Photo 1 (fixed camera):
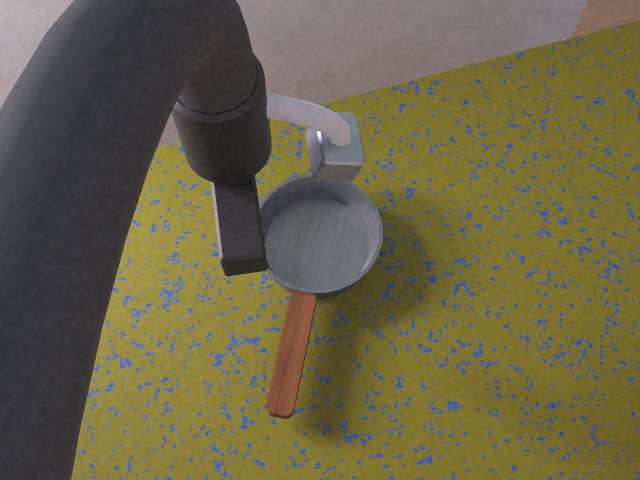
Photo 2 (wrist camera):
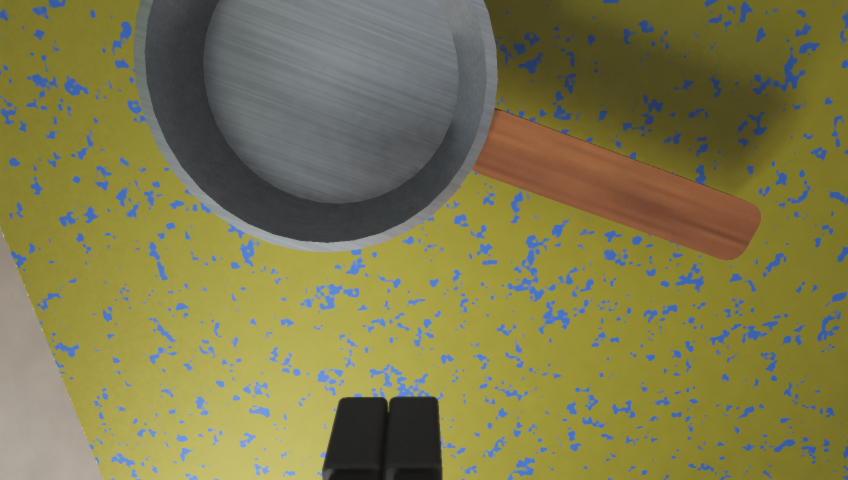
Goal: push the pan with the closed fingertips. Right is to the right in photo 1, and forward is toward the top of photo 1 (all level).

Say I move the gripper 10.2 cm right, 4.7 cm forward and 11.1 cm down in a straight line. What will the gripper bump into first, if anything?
The pan
